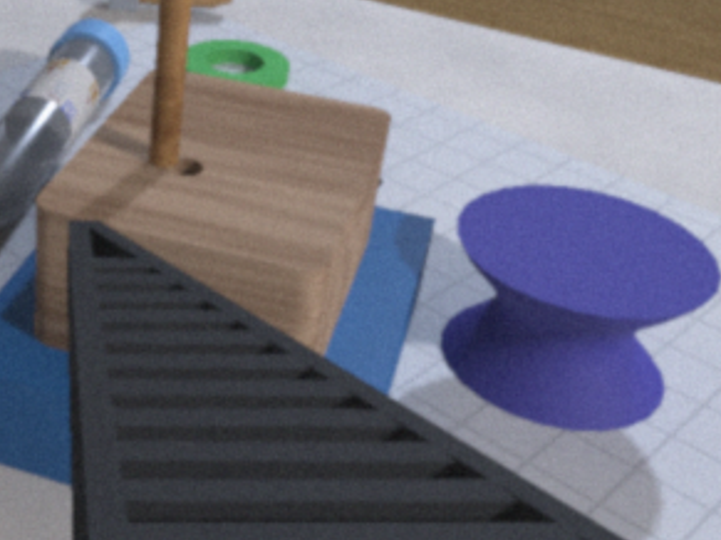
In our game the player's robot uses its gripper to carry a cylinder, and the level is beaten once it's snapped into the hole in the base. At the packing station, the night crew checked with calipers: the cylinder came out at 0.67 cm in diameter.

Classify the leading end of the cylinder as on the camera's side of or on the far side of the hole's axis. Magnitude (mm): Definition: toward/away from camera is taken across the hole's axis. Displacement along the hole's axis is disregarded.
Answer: 1.9 mm to the far side
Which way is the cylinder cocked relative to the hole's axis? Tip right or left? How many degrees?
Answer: 0°
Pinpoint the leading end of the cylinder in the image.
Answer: (163, 160)
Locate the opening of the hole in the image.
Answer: (185, 167)
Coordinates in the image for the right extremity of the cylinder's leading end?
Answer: (178, 161)
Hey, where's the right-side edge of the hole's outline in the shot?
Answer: (203, 168)
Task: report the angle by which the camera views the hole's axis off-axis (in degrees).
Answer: 62
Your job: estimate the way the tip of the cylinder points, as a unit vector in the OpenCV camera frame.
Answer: [-0.02, 0.84, 0.54]
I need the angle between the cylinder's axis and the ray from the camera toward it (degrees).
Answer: 62
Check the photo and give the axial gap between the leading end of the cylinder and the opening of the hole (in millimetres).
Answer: 0.2
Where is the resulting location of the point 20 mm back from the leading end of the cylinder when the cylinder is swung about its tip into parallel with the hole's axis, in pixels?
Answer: (169, 78)
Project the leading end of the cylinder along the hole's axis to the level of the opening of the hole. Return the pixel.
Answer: (163, 161)
